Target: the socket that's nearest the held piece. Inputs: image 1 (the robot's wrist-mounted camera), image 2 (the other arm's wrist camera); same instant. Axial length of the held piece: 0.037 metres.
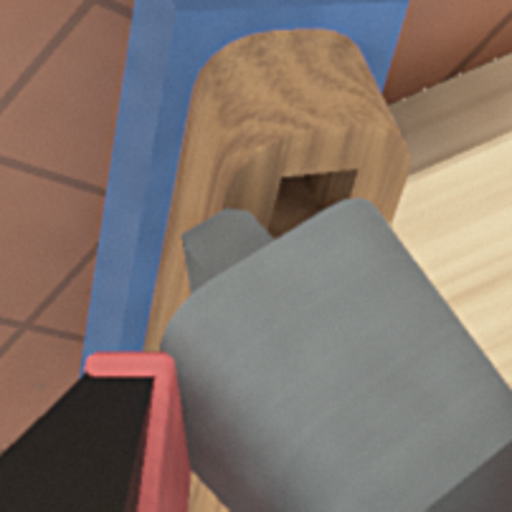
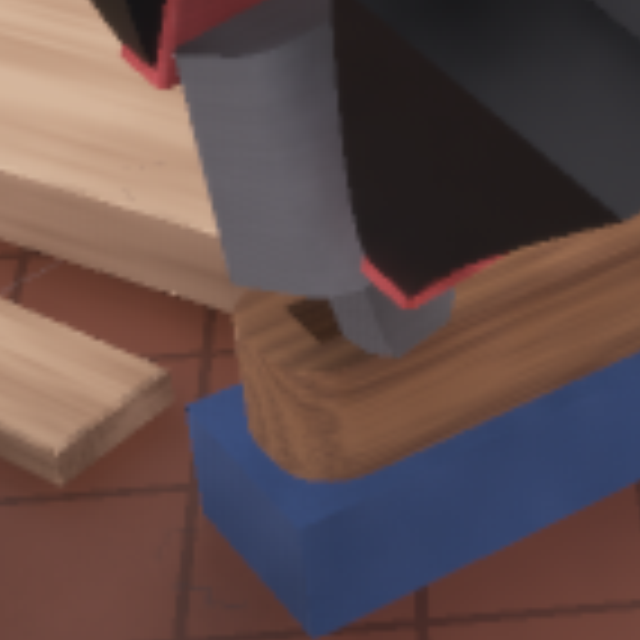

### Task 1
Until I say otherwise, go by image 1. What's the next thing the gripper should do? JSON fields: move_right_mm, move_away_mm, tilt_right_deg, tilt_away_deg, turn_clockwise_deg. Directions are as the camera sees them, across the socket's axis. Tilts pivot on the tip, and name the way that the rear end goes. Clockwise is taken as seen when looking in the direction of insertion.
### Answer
{"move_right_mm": 10.7, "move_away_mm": 3.4, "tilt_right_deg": -19, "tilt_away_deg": 0, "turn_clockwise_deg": 13}

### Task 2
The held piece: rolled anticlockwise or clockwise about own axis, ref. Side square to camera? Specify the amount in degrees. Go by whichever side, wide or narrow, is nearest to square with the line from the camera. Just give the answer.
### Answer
clockwise, 20°
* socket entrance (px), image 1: (309, 212)
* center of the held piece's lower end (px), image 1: (207, 246)
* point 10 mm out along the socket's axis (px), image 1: (340, 291)
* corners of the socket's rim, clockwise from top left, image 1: (281, 177), (359, 168), (335, 245), (261, 255)
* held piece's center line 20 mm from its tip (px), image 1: (328, 391)
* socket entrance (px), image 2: (349, 306)
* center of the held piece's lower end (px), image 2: (408, 337)
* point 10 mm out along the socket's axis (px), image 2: (340, 230)
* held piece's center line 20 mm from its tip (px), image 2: (342, 168)
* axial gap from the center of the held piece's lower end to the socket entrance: 2.0 mm
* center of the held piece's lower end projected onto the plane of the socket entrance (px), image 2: (409, 352)
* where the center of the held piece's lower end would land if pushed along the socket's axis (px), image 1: (202, 230)

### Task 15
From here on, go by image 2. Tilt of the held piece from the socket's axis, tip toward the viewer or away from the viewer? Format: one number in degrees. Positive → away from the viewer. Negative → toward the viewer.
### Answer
-13

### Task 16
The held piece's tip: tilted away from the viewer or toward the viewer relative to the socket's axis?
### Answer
toward
